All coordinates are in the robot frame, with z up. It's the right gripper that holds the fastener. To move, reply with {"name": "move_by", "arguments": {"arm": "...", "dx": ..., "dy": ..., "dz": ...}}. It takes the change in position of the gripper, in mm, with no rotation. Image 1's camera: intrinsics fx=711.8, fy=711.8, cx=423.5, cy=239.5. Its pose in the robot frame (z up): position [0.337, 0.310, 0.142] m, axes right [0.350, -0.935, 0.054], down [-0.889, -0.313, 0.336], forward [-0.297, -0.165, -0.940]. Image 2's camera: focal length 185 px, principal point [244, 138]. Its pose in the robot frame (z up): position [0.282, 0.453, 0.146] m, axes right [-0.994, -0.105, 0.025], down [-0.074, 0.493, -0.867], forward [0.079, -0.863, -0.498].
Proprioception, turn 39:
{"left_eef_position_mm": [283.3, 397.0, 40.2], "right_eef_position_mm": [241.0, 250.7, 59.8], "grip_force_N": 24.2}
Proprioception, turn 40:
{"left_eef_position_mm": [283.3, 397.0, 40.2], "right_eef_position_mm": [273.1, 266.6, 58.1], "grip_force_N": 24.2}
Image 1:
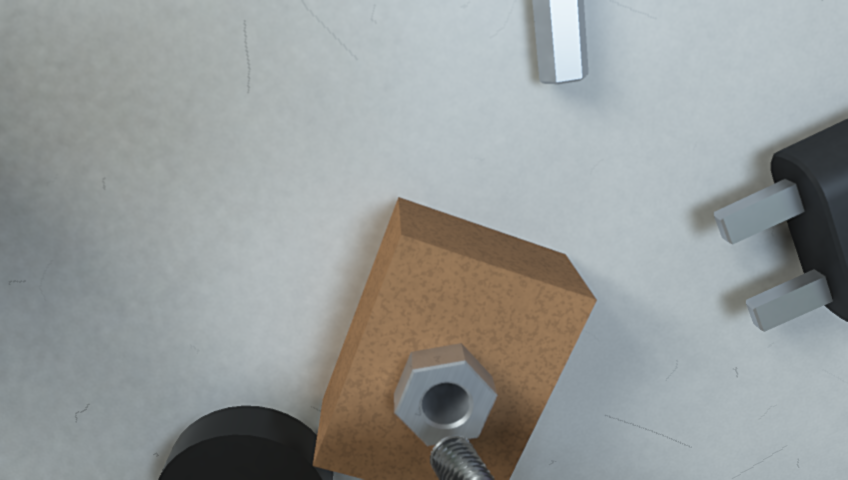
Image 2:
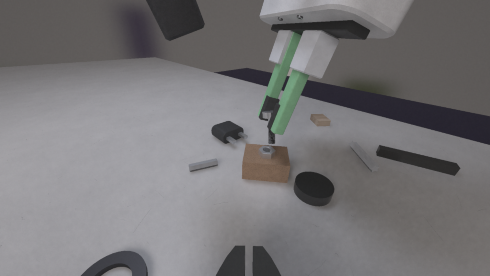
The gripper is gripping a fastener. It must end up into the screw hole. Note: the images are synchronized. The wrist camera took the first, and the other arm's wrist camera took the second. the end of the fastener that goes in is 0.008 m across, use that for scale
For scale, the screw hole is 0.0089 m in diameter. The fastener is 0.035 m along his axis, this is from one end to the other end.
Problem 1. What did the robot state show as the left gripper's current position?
[283.3, 397.0, 40.2]
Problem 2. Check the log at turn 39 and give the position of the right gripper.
[241.0, 250.7, 59.8]
